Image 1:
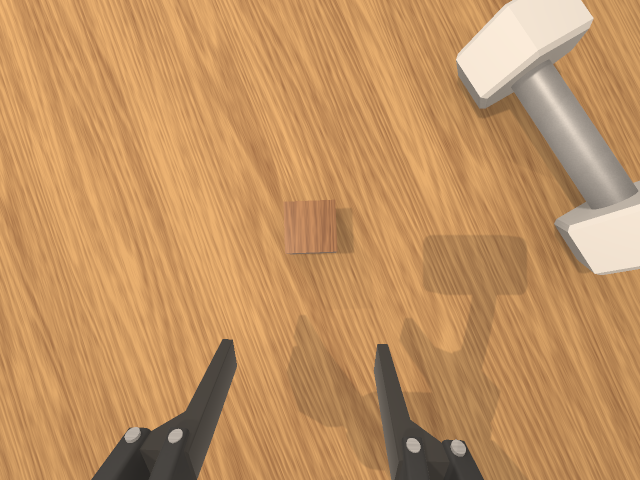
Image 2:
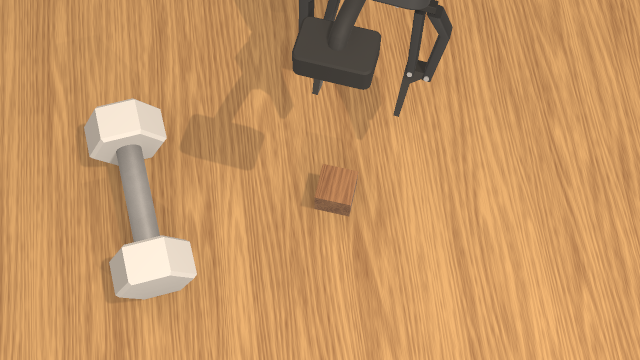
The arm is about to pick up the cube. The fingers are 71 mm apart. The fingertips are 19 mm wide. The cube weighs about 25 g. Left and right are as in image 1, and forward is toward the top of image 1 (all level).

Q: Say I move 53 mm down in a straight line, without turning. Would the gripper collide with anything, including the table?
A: No.
